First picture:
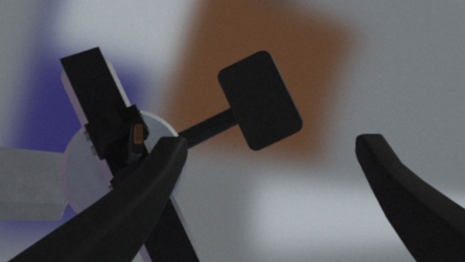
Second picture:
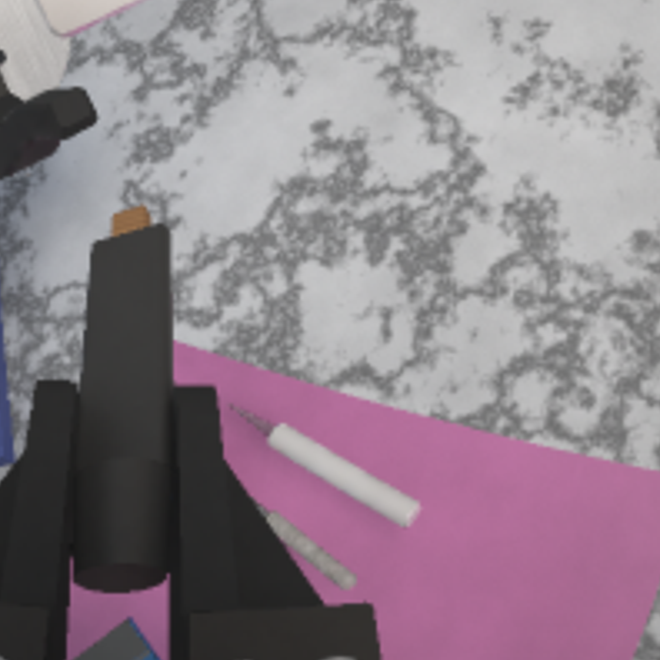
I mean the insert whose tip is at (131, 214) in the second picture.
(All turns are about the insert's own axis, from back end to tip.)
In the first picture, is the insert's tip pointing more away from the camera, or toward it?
Toward

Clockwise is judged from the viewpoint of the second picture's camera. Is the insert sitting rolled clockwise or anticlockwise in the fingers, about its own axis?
Anticlockwise
